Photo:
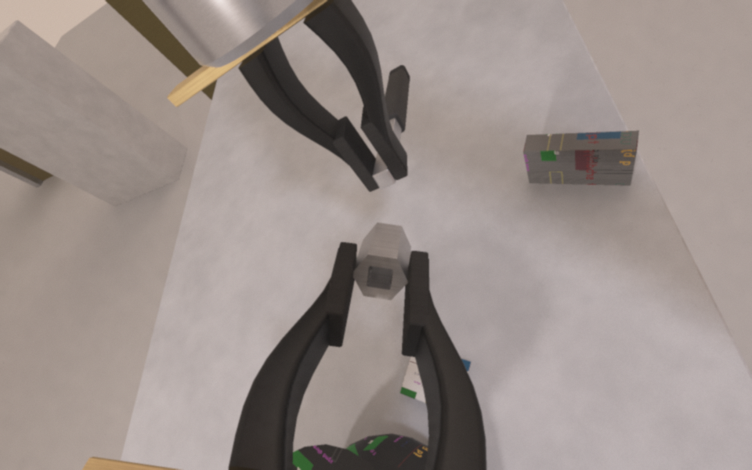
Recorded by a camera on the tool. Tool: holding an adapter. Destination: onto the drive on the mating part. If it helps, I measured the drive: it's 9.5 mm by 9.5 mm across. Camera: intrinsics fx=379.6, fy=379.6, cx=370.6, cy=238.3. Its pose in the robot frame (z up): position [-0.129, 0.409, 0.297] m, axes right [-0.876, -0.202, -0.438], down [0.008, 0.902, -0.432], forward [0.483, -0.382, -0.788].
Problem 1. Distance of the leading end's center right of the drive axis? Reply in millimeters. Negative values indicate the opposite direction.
5.6
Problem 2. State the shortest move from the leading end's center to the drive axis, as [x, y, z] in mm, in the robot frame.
[0.5, -4.4, 11.5]
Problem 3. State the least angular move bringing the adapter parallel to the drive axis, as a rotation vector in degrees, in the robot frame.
[-14, -2, -4]
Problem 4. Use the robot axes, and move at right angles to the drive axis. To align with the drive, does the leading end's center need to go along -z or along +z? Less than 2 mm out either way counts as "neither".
+z
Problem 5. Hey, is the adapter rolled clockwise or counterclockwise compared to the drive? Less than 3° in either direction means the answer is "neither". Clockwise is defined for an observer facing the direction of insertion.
Clockwise
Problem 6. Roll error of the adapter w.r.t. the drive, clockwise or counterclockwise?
Clockwise
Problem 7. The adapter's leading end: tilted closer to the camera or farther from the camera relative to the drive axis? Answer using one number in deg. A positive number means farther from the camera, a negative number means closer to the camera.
14
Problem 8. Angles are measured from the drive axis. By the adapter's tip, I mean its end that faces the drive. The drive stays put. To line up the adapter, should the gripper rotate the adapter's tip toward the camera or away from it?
Rotate the tip 14° toward the camera.
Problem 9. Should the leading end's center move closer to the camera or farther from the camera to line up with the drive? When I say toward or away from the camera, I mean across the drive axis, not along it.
Closer
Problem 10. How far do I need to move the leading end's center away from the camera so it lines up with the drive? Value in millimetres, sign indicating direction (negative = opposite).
-11.0
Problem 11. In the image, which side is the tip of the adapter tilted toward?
Right
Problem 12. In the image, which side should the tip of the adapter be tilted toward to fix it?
Left
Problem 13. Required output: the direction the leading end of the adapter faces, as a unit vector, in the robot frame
[0.31, -0.77, -0.56]
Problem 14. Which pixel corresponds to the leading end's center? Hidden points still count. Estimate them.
(387,242)
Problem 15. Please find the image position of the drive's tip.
(383,180)
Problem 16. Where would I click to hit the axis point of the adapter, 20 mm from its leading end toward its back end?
(382,264)
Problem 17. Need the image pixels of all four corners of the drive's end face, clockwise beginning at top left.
(373,177), (386,171), (394,183), (381,188)
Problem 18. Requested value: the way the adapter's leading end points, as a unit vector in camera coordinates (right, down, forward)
[0.13, -0.45, 0.89]
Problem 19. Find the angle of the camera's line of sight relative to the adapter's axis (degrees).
28
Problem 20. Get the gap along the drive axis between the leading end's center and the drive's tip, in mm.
36.0
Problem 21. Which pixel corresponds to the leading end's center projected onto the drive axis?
(377,223)
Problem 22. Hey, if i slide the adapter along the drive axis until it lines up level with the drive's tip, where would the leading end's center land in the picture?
(392,198)
